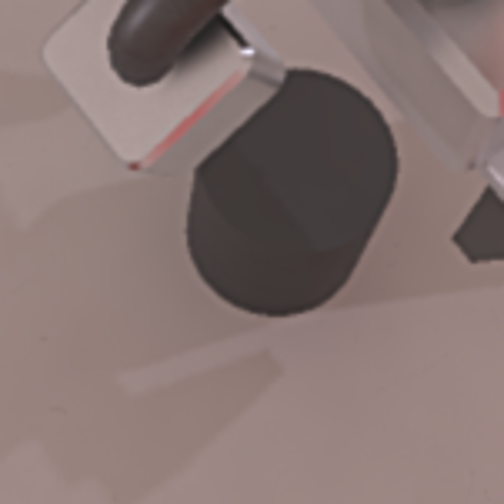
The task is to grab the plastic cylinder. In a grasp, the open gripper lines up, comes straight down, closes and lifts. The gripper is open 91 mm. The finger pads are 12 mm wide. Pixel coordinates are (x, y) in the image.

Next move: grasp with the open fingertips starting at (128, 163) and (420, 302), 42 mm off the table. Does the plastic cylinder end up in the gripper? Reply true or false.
true
